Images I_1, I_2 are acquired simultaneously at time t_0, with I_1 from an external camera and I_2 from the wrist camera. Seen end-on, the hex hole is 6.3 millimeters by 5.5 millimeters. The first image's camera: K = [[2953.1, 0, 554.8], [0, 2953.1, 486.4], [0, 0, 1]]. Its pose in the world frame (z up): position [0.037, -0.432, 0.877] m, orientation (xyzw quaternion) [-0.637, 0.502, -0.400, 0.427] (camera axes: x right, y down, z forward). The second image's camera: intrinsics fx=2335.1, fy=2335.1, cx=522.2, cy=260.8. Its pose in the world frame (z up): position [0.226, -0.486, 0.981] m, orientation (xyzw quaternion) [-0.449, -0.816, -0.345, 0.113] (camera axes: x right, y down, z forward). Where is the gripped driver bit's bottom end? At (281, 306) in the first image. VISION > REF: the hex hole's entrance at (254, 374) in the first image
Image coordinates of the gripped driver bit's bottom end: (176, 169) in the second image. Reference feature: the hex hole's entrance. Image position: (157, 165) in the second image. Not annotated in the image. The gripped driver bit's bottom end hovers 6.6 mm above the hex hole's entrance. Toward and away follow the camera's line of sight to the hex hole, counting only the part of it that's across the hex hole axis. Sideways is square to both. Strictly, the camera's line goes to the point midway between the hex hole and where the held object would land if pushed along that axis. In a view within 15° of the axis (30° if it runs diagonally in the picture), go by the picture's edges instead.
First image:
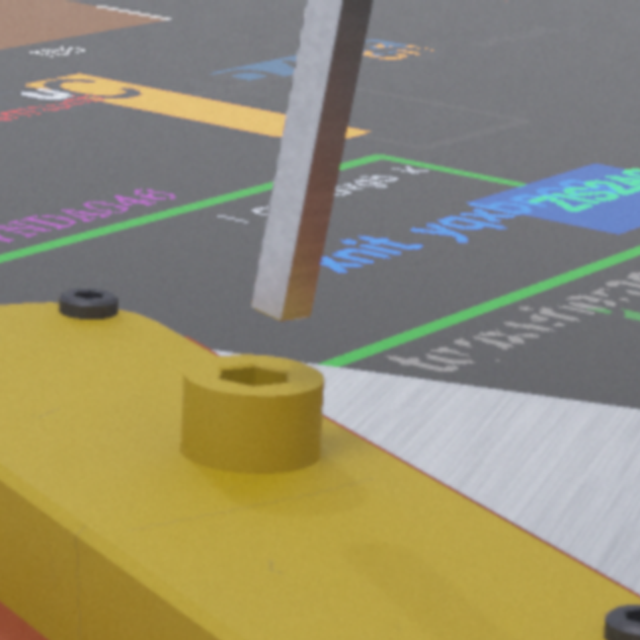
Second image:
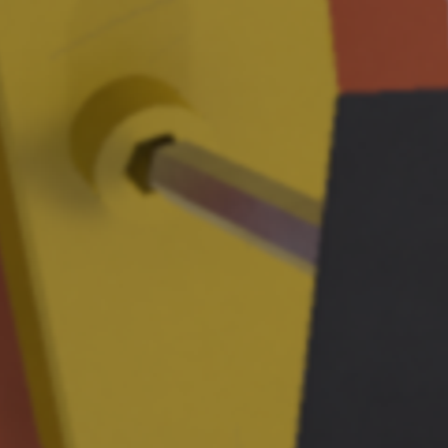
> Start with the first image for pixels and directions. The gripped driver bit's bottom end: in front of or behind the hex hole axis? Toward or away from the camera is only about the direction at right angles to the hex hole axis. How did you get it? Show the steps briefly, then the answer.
The first image: tip at (281, 306), hex hole at (254, 374)
The second image: tip at (176, 169), hex hole at (157, 165)
Let g be the gap along the axis, d the offset away from the first image's camera, and s the offset to the right in the first image
s ≈ 1.9 mm
In the first image it looks 5.7 mm out along the axis: 0.96 g + 0.29 d = 5.7
In the second image it looks 1.0 mm across the axis (right is positive): -0.84 d - 0.54 s = 1.0
Solving: g = 6.7 mm, d = -2.4 mm
Answer: in front
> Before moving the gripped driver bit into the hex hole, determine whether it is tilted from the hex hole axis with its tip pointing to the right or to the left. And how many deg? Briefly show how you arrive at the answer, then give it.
Tip at (281, 306)
20 mm back along its center line: (323, 86)
If it were straight, that would be at (294, 62)
The difference has a component of 30.2 px to the right
At about 12.83 px/mm, that's 30.2 / 12.83 = 2.4 mm
Its rear end leans asin(2.4 / 20) = 7° that way, so its tip points to the left
Answer: 7° left
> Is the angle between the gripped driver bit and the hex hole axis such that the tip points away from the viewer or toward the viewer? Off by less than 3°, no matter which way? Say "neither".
away
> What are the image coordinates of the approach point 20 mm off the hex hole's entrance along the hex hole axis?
(266, 136)
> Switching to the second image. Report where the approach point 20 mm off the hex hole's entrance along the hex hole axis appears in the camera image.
(248, 268)
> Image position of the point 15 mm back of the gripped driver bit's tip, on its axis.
(241, 201)
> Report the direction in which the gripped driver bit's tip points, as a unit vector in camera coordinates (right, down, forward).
[-0.48, -0.21, 0.85]
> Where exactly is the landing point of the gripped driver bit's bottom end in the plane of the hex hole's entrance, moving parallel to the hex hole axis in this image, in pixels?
(147, 137)
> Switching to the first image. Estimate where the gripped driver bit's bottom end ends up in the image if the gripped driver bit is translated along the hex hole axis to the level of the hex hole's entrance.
(277, 384)
